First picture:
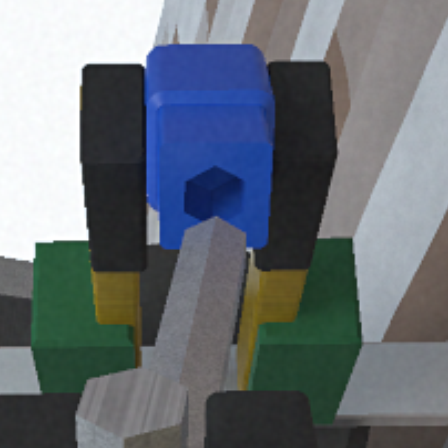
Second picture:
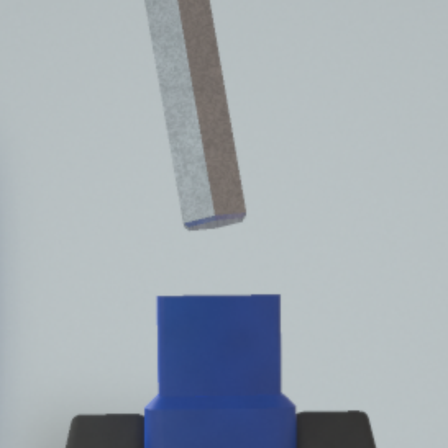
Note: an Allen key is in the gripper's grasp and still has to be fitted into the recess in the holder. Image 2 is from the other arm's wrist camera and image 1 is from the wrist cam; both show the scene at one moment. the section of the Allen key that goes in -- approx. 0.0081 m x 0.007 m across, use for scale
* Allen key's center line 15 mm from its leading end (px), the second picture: [192, 91]
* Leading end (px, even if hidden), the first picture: [216, 245]
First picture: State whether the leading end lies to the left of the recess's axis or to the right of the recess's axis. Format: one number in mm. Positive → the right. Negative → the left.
0
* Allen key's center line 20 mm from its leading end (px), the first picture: [195, 341]
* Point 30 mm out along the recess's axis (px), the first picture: [230, 337]
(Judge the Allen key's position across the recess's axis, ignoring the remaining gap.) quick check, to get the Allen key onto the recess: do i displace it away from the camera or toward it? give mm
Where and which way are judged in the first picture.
toward the camera, 2 mm
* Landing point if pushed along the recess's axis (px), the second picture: [216, 296]
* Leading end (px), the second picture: [215, 224]
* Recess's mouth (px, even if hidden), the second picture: [218, 297]
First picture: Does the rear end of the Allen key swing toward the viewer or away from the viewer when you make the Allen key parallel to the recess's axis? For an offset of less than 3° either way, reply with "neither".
neither
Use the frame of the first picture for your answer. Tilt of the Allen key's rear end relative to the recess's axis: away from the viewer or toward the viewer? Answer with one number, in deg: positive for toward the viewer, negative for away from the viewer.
+2
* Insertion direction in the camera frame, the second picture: [0.01, 1.00, 0.02]
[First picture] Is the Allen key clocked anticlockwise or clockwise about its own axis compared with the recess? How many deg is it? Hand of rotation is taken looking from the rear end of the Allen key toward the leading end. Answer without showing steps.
0°
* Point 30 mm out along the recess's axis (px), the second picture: [215, 32]
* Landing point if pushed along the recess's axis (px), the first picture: [212, 211]
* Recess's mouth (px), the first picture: [214, 196]
